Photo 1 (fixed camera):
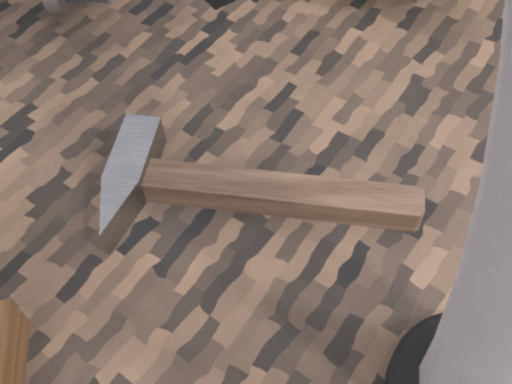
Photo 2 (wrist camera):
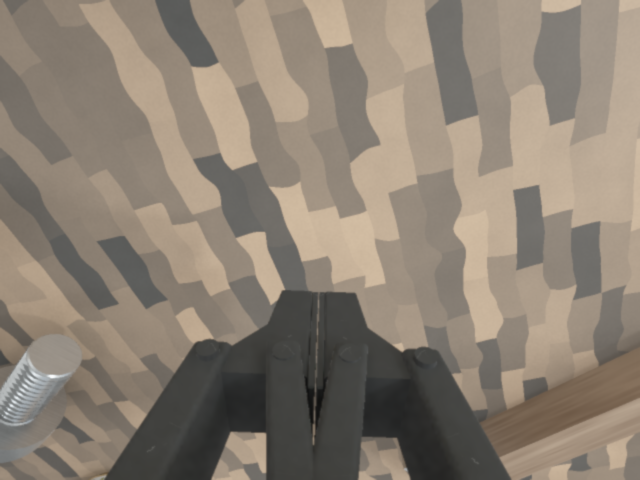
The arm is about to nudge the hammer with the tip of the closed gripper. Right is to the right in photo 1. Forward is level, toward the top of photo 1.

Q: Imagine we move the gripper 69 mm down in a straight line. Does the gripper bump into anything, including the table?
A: Yes.
